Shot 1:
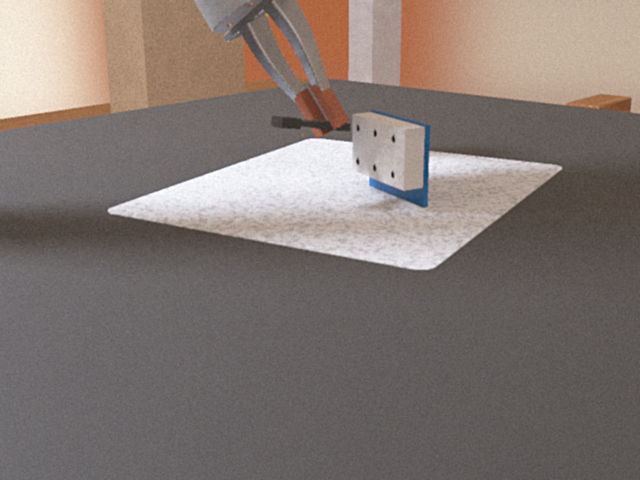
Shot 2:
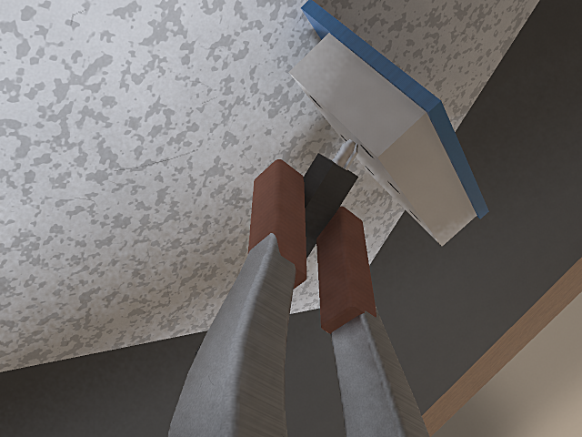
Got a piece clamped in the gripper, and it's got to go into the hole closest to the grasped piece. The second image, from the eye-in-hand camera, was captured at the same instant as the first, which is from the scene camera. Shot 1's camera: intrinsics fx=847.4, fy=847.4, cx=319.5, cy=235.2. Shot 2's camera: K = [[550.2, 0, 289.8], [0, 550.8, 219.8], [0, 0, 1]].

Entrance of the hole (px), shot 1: (358, 128)
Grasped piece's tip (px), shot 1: (351, 126)
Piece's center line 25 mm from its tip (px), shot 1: (328, 125)
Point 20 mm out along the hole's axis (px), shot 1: (335, 130)
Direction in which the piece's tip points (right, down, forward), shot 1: [0.75, -0.04, 0.66]
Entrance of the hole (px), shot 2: (366, 151)
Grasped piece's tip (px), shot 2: (353, 141)
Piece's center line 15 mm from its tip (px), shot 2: (324, 188)
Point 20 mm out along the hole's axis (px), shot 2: (314, 199)
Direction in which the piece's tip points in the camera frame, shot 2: [0.52, -0.84, -0.17]
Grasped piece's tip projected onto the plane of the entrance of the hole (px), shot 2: (356, 138)
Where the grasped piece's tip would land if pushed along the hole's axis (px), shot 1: (353, 126)

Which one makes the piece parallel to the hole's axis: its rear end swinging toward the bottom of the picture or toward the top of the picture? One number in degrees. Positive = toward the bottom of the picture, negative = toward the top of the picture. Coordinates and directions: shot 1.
7

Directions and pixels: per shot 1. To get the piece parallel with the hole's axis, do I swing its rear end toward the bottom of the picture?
Yes

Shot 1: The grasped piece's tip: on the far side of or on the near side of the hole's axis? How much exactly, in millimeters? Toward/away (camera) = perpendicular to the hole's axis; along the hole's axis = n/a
7.3 mm to the far side

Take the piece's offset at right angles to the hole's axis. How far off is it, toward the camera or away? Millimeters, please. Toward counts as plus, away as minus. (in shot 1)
-7.3 mm

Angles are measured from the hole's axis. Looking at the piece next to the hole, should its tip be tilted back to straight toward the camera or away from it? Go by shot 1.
Its tip should be tilted back toward the camera.

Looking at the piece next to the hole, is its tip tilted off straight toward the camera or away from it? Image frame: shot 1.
Its tip is tilted off away from the camera.

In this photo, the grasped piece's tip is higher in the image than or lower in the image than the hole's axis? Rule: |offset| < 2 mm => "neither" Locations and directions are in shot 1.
neither

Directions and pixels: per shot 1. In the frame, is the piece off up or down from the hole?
up

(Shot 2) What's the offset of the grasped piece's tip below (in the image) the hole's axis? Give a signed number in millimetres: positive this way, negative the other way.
-4.4

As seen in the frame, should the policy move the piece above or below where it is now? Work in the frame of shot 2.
Below
